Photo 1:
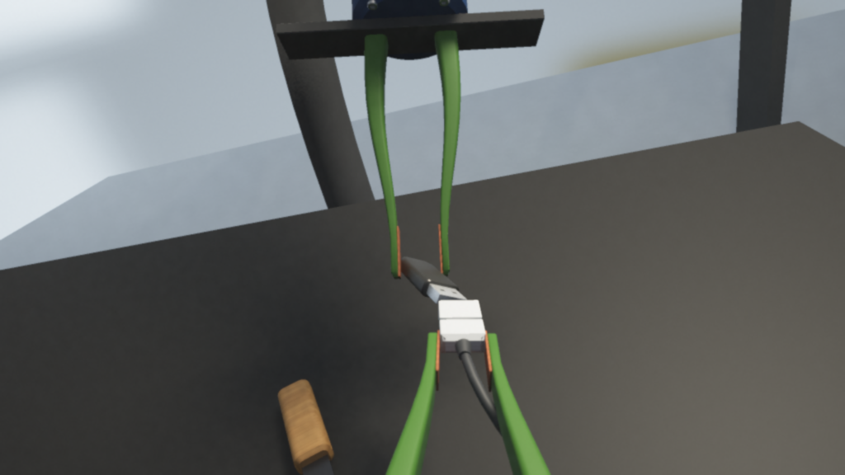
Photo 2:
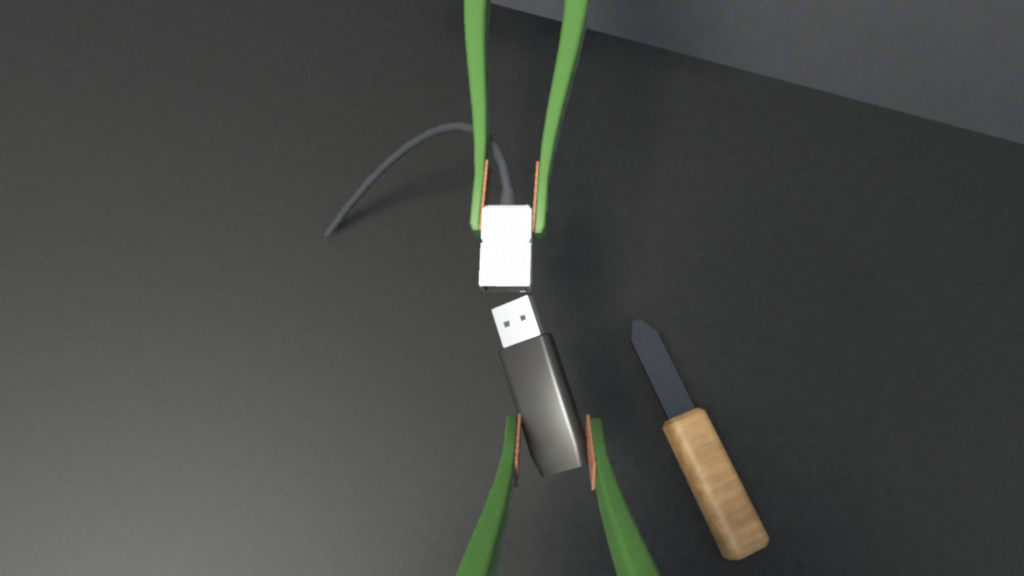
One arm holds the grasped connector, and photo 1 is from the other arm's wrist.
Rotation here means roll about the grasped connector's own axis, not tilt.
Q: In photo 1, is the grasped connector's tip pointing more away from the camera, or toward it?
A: Toward

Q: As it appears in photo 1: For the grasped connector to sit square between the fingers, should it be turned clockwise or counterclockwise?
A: Counterclockwise
